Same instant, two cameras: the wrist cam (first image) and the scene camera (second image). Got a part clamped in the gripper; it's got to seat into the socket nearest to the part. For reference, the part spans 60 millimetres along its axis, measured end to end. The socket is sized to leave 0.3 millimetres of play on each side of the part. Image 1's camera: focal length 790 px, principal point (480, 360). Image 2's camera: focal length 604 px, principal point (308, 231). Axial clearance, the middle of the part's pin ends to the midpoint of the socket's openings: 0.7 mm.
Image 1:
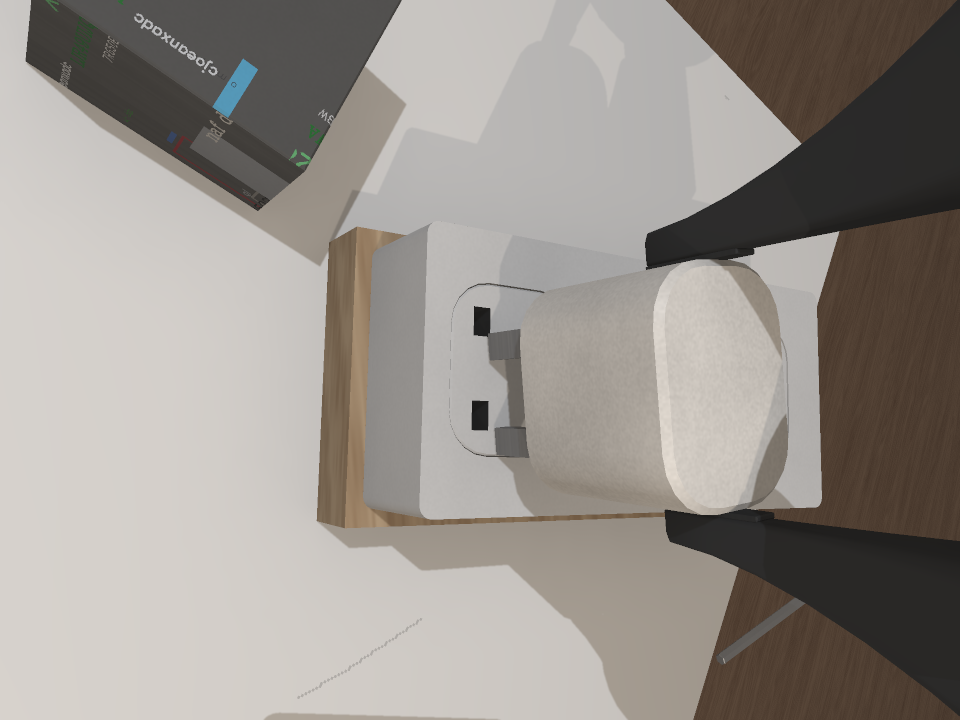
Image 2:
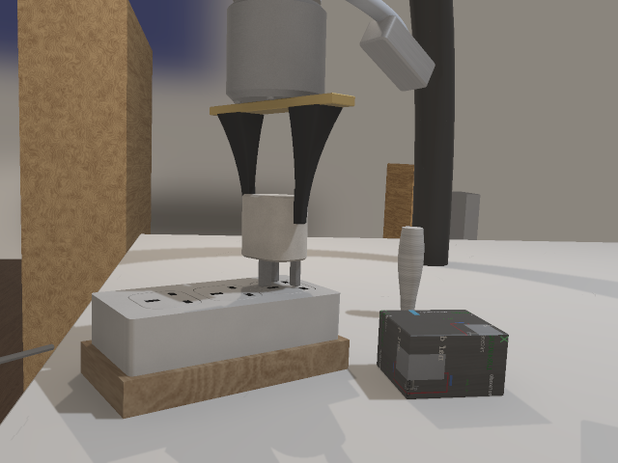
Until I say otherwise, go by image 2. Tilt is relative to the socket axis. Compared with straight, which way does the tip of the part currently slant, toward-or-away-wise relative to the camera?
Toward the camera

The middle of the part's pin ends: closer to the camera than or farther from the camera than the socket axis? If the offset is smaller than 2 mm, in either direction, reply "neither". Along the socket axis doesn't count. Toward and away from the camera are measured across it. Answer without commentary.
neither

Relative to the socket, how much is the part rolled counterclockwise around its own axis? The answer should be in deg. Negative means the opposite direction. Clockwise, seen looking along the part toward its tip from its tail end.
7

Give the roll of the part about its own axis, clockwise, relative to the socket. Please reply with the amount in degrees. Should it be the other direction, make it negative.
-7

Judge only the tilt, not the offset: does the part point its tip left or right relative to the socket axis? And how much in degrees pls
1° right

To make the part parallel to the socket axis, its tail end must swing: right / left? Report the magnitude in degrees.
1° right
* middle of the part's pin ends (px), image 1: (531, 390)
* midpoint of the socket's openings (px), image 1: (514, 371)
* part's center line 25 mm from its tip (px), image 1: (598, 388)
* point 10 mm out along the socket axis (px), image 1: (539, 368)
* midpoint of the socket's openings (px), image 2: (282, 286)
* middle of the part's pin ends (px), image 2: (273, 284)
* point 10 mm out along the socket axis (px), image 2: (283, 271)
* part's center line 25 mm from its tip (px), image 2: (274, 247)
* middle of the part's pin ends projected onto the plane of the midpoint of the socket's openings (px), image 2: (273, 285)
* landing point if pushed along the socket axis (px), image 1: (529, 390)

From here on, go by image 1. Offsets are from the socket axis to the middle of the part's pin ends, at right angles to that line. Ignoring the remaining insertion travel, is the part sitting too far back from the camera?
Yes.

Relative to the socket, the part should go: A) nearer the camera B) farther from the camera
A
